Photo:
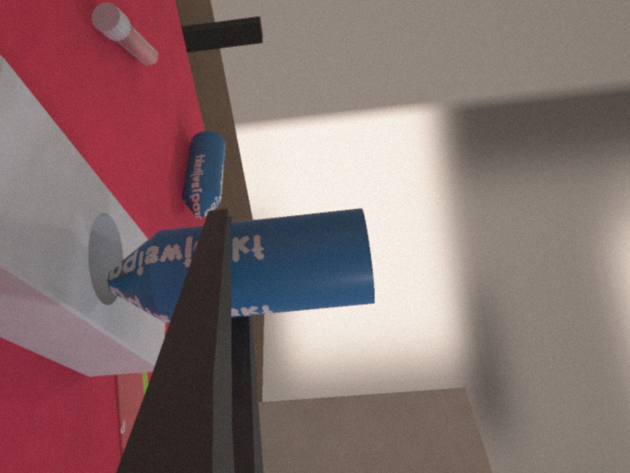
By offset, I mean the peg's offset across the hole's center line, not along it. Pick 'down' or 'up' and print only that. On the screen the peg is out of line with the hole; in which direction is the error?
down

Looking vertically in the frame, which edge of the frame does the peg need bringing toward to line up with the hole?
The top edge

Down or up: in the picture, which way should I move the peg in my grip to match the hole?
up
